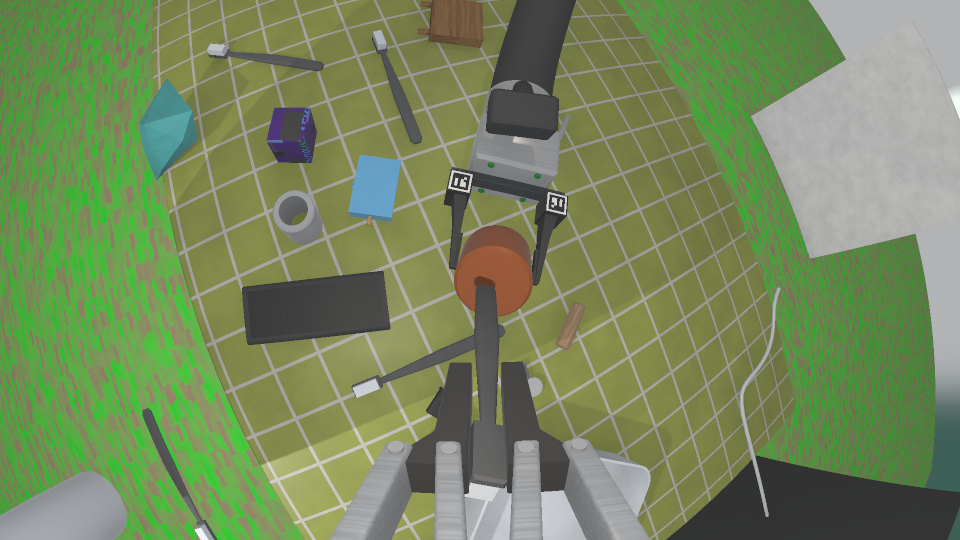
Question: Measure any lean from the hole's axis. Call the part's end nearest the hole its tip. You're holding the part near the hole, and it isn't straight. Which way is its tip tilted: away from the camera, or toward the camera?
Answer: away

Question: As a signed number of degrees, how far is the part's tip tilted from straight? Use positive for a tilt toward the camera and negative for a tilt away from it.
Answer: -5°

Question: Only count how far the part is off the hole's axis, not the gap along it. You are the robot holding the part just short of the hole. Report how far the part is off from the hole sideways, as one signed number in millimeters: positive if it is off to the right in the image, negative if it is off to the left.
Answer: +1.1 mm

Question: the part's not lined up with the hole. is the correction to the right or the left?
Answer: to the left

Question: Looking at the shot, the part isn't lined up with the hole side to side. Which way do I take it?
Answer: Left

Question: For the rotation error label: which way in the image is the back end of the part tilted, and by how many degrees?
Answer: Right, 4°

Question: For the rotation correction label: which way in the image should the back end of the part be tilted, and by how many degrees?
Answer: Left, 4°

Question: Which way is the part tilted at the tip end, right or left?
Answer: Left

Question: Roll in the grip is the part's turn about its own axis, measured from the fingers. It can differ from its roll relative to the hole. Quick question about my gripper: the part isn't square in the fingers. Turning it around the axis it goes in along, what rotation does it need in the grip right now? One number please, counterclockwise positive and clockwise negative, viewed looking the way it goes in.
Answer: 18°

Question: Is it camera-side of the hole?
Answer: Yes.

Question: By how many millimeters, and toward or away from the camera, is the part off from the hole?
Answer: 6.8 mm toward the camera.
